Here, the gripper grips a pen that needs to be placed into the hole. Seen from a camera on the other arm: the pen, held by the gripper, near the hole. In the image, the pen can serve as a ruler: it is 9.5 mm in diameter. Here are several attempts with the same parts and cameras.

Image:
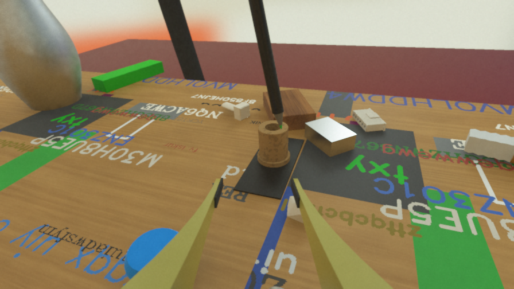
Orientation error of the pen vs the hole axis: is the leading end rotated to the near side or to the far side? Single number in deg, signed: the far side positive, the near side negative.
-5
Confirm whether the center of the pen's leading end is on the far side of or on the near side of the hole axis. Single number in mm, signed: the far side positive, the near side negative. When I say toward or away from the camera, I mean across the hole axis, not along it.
-21
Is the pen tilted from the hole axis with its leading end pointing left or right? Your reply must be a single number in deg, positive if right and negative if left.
10
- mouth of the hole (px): (273, 126)
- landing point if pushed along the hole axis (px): (281, 138)

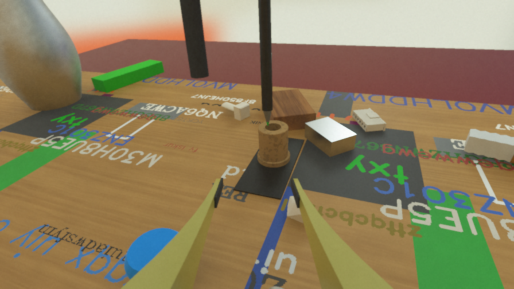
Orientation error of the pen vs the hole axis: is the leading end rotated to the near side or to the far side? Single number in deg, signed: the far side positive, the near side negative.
-7
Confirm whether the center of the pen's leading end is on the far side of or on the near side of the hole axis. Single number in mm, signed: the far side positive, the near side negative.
1
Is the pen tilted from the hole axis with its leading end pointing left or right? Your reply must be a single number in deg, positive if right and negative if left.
0
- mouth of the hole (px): (273, 126)
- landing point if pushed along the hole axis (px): (267, 126)

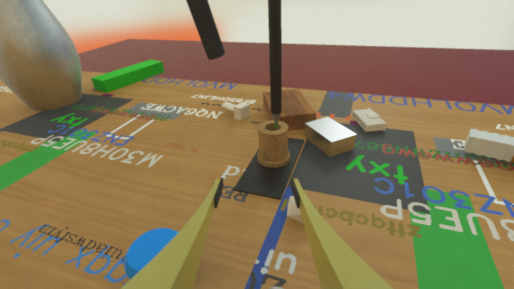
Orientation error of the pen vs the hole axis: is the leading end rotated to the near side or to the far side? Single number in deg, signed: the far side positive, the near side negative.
0
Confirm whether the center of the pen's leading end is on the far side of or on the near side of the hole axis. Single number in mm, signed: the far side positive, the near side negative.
-1
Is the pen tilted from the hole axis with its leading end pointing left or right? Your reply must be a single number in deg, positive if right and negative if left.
0
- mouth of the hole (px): (273, 126)
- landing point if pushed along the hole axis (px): (276, 127)

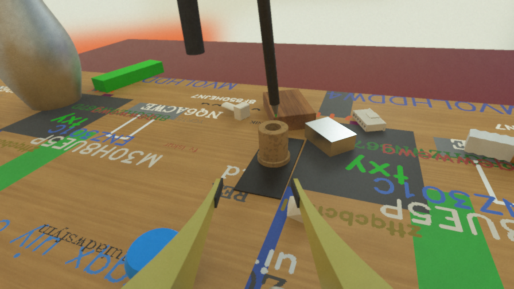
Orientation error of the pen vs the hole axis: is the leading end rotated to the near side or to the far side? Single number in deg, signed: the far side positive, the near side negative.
6
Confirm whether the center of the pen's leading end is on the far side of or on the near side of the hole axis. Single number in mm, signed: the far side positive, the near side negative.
14
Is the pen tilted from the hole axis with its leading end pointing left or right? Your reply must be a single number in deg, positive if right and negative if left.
5
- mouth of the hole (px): (273, 126)
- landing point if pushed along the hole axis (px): (276, 119)

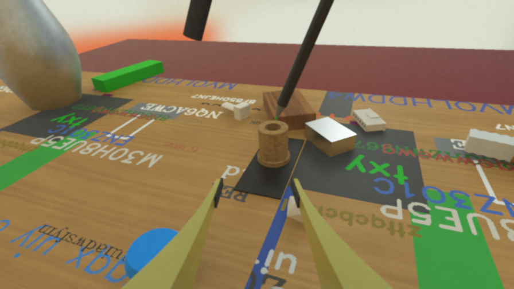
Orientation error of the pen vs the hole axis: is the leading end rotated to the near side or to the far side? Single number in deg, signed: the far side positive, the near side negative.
-5
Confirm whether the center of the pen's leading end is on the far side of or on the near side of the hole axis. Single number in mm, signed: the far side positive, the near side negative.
0
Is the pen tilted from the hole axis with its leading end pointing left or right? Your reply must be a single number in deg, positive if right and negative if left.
-23
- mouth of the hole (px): (273, 126)
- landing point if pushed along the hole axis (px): (275, 127)

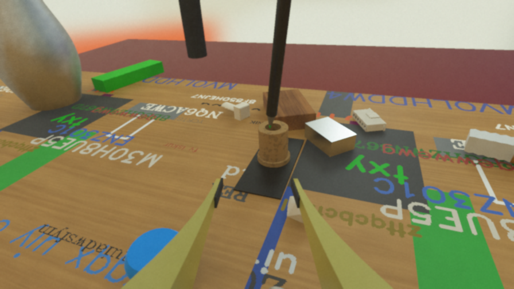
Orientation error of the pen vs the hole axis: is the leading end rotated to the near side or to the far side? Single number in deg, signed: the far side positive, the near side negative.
8
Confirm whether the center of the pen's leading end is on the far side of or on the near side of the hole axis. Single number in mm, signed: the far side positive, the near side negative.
-3
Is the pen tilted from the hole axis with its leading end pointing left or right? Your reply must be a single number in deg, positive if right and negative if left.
-6
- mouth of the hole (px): (273, 126)
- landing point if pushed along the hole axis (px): (269, 128)

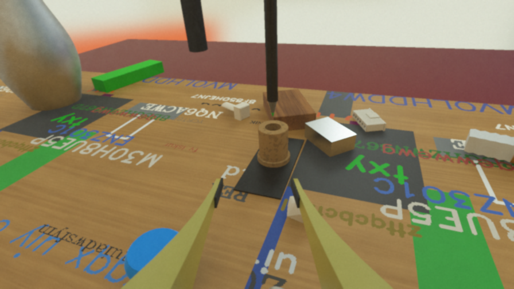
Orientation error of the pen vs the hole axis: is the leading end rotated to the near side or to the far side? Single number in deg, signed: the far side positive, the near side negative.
0
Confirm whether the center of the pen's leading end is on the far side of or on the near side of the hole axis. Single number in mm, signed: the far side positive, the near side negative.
0
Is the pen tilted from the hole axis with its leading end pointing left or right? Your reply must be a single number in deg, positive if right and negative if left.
0
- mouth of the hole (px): (273, 126)
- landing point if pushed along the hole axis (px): (273, 126)

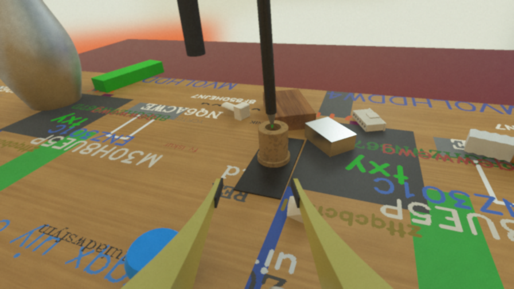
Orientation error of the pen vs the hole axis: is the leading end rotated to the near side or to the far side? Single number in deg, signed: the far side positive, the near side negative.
0
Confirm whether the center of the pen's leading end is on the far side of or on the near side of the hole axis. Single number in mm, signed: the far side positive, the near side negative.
-5
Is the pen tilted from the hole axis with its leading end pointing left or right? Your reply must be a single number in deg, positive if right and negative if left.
2
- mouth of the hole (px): (273, 126)
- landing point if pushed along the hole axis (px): (272, 129)
